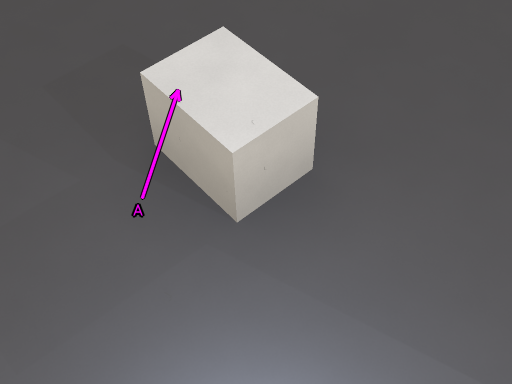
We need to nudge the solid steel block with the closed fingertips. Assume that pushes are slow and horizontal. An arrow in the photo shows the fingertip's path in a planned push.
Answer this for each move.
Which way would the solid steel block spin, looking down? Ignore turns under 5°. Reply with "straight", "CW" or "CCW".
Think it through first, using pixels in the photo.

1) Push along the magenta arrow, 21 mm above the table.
Center of mass: [230, 122]
Path: [142, 197] to [177, 91]
Looking along the push, its line passes 26 mm left of the center of mass.
Pushing on the left turns it clockwise.
Answer: CW
